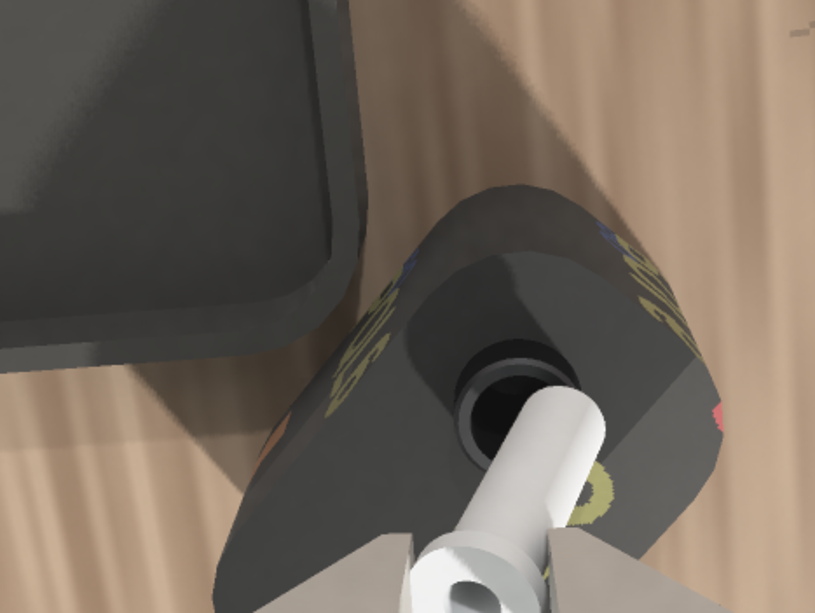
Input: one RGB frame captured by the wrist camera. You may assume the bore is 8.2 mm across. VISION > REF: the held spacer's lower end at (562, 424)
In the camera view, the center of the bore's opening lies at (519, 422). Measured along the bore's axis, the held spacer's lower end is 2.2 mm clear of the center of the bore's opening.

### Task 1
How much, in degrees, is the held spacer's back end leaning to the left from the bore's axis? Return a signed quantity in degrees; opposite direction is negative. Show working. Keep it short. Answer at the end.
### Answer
Tip at (562, 424)
20 mm back along its center line: (496, 557)
If it were straight, that would be at (577, 524)
The difference has a component of 84.1 px to the left
At about 14.48 px/mm, that's 84.1 / 14.48 = 5.8 mm
Its back end leans asin(5.8 / 20) = 17° that way, so its tip points to the right
=> 17
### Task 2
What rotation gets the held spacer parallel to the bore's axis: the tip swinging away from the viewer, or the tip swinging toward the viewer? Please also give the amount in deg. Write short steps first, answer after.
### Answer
Tip at (562, 424)
20 mm back along its center line: (496, 557)
If it were straight, that would be at (577, 524)
The difference has a component of 30.0 px away from the viewer
At about 13.24 px/mm, that's 30.0 / 13.24 = 2.3 mm
Its back end leans asin(2.3 / 20) = 7° that way, so its tip points toward the viewer
=> 7° away
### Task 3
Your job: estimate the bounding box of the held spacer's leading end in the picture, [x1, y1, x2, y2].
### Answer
[520, 386, 605, 462]
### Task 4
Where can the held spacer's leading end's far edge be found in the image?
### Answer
(568, 462)
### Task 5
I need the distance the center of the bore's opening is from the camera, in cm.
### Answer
12.6 cm
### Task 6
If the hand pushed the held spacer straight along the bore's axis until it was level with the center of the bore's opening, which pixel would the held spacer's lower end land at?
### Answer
(561, 416)
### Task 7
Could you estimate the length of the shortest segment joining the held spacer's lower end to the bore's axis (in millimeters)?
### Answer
3.5
